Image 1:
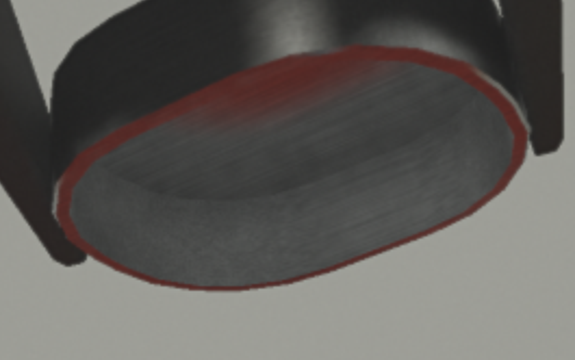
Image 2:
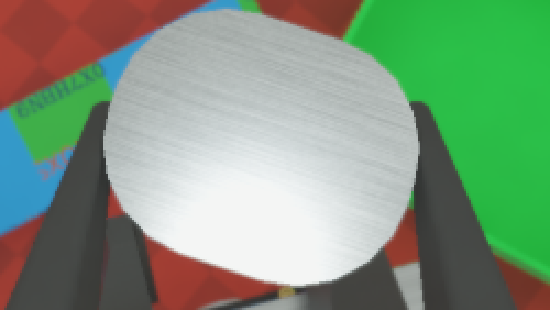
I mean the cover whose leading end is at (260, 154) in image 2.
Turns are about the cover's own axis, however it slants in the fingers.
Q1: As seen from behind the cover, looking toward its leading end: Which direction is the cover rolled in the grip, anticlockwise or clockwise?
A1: clockwise
